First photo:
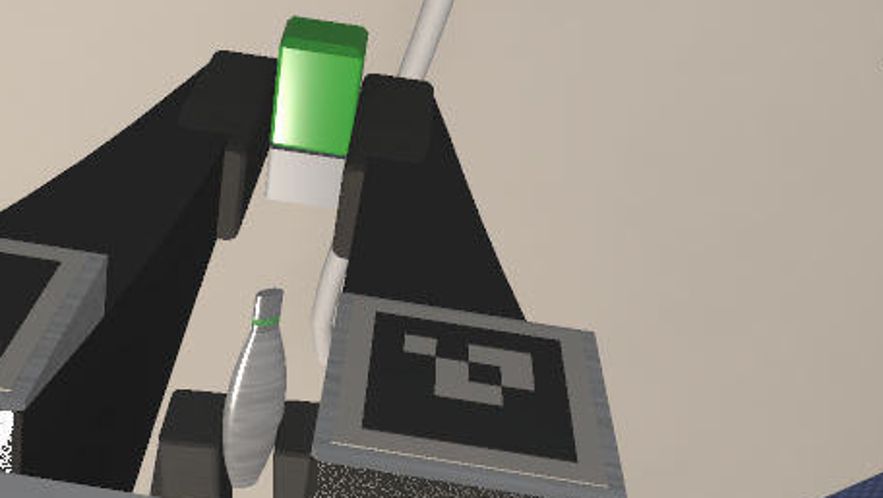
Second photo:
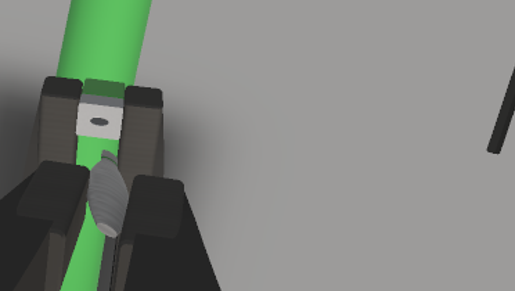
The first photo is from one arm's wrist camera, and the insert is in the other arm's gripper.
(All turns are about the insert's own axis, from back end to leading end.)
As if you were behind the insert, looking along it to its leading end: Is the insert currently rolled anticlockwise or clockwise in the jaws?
clockwise
